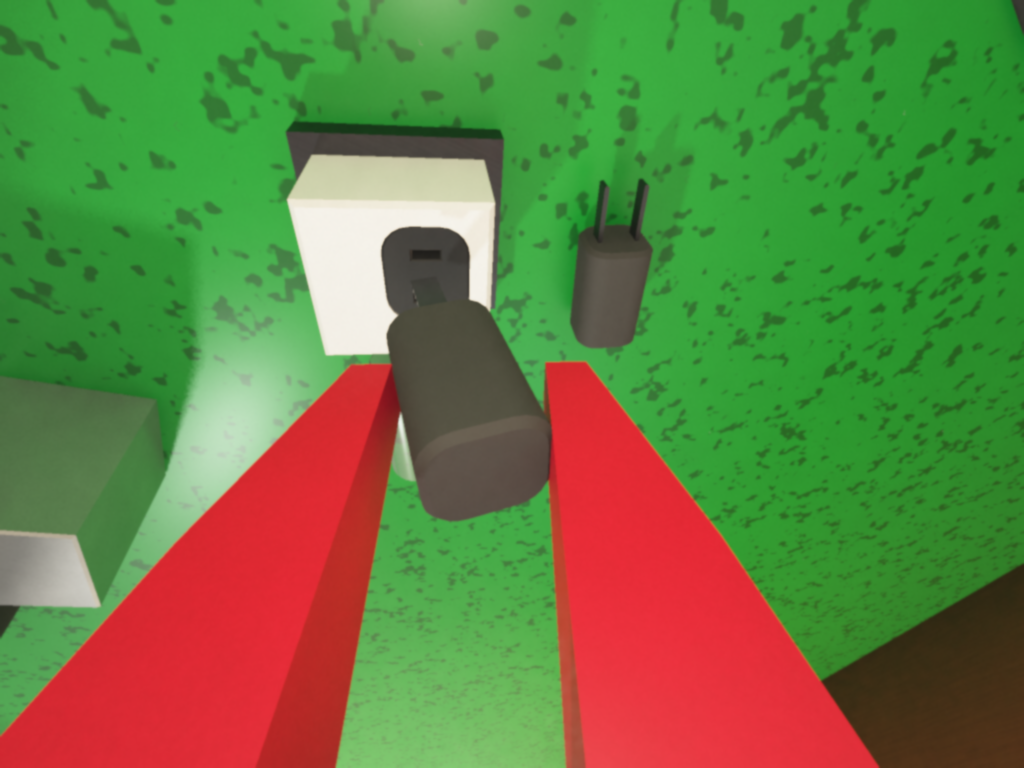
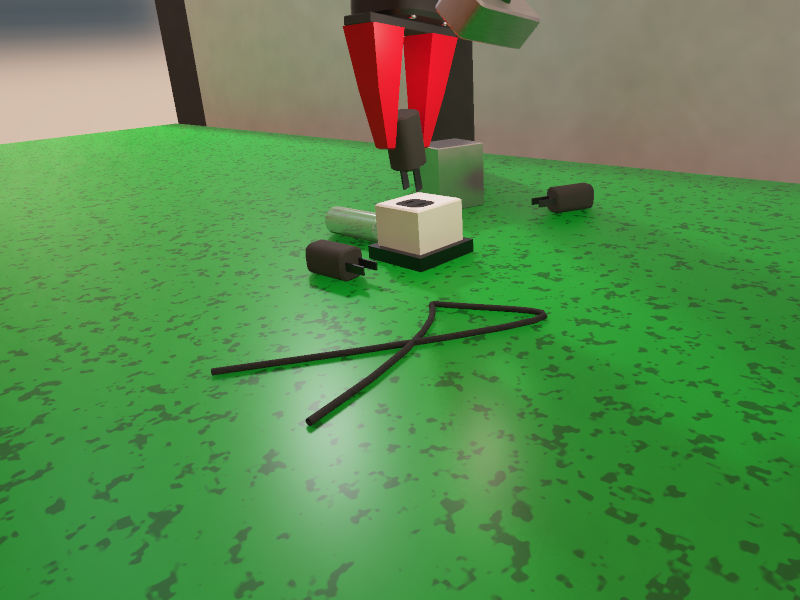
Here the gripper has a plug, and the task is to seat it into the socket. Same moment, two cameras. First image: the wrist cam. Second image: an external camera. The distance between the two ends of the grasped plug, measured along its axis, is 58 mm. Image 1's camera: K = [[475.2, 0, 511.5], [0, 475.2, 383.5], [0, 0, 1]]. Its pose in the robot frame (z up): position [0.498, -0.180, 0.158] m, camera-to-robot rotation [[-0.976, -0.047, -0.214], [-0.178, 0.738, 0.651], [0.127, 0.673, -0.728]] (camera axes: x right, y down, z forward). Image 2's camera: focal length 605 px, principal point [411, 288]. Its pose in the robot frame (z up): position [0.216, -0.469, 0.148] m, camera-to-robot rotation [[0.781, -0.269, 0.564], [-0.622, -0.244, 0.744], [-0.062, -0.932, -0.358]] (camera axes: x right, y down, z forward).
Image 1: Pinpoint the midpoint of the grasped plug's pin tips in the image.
[427, 302]
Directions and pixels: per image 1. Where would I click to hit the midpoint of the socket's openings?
[427, 277]
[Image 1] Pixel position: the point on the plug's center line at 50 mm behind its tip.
[478, 444]
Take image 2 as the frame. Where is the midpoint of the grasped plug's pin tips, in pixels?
[413, 189]
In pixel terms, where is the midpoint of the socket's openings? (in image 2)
[415, 203]
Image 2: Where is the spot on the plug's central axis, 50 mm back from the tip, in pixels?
[401, 124]
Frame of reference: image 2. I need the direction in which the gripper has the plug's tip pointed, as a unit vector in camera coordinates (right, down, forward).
[0.16, 0.85, 0.50]
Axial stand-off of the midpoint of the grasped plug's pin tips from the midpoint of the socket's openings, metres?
0.010 m
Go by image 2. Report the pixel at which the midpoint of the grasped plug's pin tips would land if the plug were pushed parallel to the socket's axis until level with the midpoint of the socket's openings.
[413, 202]
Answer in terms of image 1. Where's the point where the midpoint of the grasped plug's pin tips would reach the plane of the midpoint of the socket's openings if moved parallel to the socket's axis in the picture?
[427, 282]
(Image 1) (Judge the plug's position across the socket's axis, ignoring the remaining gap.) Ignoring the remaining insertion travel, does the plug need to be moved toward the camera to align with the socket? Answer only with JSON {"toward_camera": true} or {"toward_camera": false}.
{"toward_camera": true}
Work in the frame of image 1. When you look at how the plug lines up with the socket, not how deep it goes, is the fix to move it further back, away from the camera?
No
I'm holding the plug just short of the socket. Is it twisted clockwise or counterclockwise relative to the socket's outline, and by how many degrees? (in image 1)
Counterclockwise, 5 degrees.
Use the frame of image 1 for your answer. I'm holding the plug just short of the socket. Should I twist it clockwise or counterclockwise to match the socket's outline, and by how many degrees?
Clockwise, 5 degrees.
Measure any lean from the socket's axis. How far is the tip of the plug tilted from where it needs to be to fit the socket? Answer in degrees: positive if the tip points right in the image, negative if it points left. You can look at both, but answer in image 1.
-10°
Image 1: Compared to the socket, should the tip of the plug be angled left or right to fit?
Right.
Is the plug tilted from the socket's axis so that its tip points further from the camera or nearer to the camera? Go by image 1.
Further
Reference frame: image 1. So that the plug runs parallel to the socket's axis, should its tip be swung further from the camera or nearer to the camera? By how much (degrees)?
Nearer, 3°
